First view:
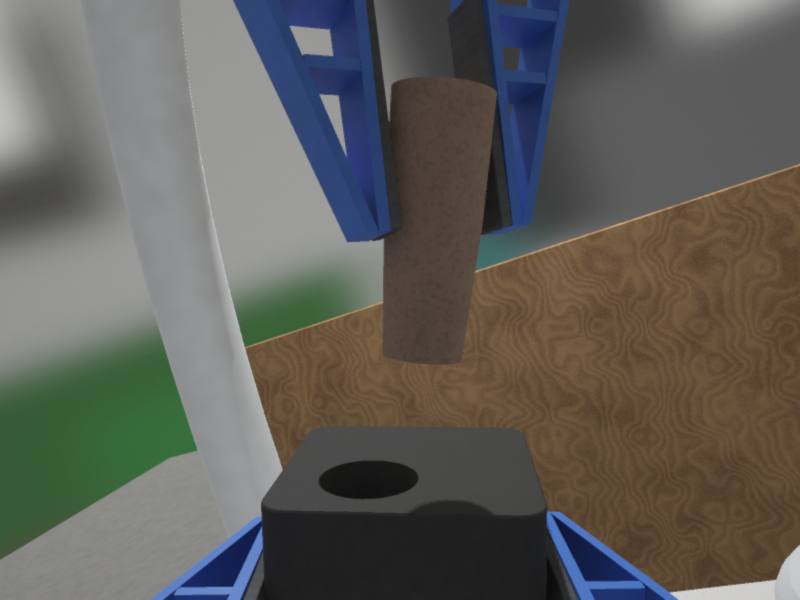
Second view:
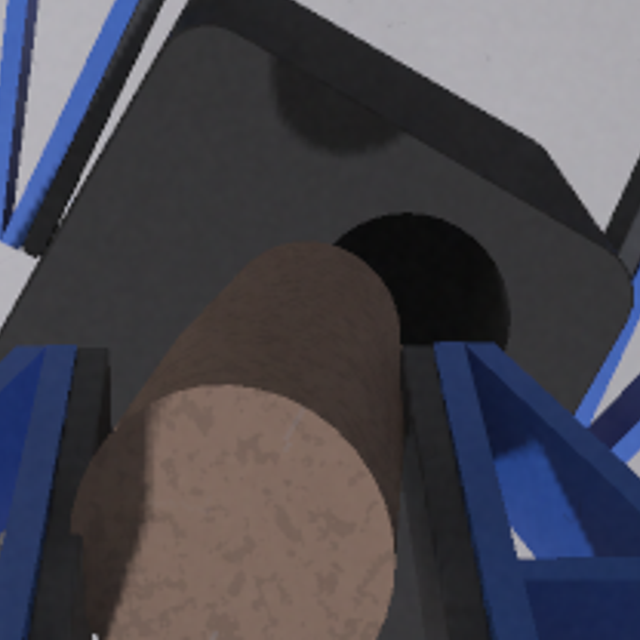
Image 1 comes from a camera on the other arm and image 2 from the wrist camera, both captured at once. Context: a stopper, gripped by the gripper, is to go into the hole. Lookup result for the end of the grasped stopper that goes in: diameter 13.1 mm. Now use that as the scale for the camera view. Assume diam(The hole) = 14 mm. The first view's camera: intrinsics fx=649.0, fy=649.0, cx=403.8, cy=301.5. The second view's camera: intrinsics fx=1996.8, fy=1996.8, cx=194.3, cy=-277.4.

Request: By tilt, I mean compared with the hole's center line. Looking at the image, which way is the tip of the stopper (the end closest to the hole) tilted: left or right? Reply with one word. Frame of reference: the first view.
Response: left

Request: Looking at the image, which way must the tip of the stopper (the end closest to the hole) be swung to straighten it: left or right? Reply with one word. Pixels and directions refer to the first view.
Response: right

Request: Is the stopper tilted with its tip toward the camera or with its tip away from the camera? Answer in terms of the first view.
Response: It's tilted 2.1° with its tip toward the camera.

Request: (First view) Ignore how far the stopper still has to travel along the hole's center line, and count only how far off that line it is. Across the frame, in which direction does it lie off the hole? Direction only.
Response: right
